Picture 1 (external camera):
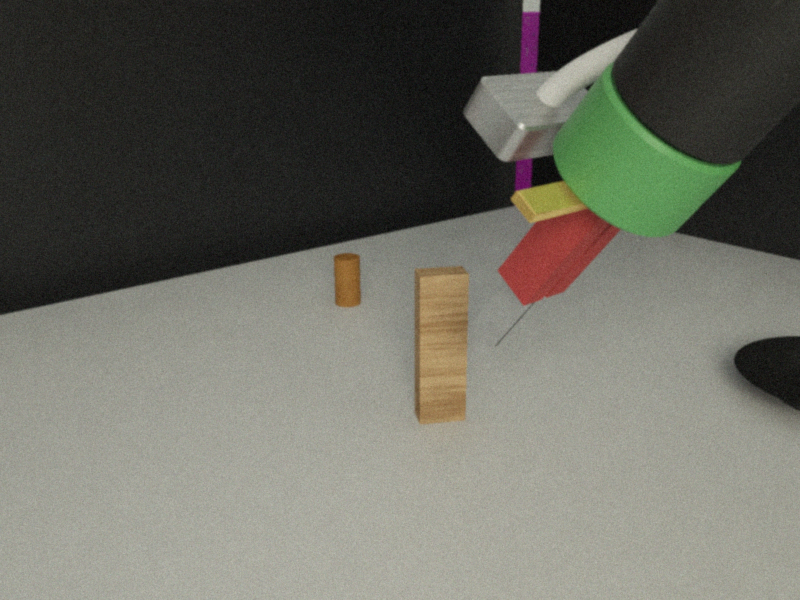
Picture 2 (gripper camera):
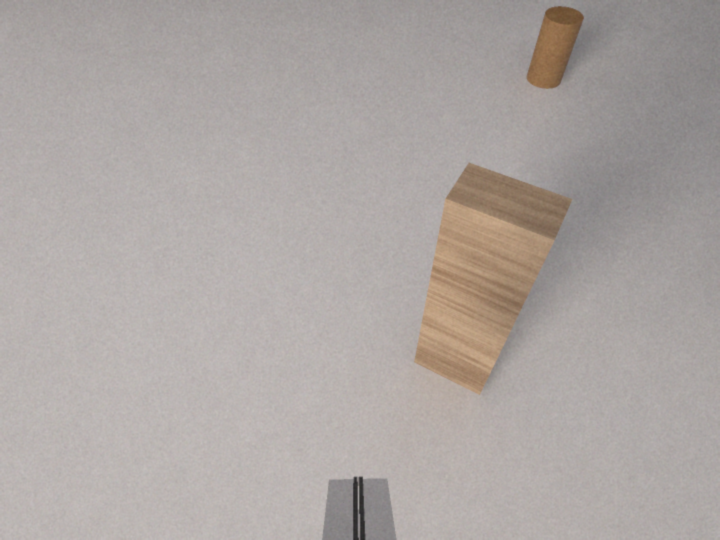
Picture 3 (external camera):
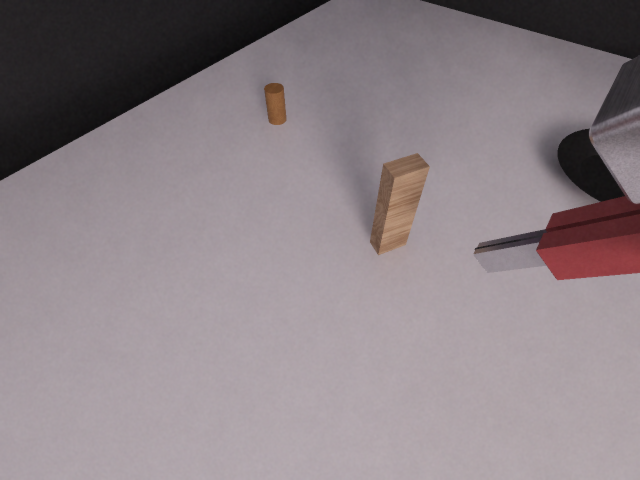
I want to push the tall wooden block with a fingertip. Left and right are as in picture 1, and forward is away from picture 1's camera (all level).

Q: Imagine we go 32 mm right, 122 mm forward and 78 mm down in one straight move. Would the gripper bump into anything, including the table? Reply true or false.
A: false
